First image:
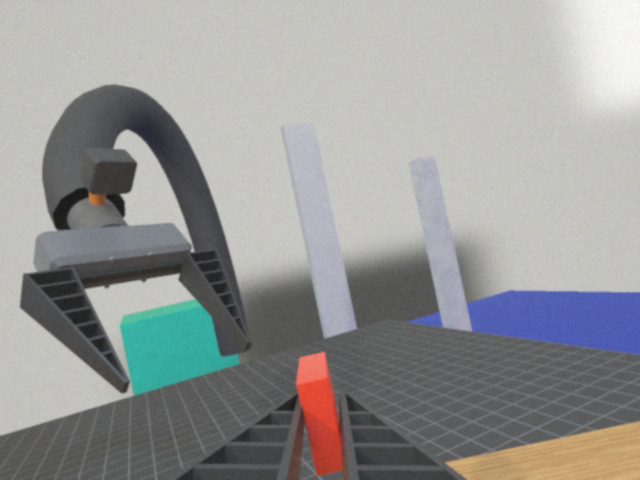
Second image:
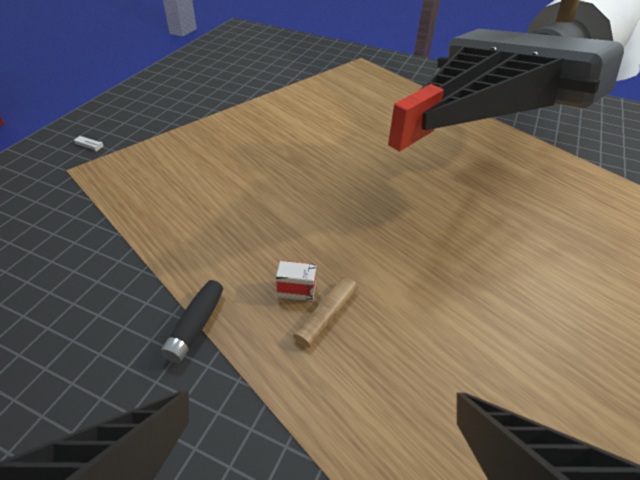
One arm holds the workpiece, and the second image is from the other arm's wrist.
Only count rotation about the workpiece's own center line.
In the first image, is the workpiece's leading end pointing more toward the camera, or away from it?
away
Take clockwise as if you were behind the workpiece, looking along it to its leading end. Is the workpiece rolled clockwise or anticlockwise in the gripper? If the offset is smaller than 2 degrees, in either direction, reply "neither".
anticlockwise
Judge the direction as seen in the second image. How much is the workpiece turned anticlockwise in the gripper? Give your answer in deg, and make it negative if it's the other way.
-12.6
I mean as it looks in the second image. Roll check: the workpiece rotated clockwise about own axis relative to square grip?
yes
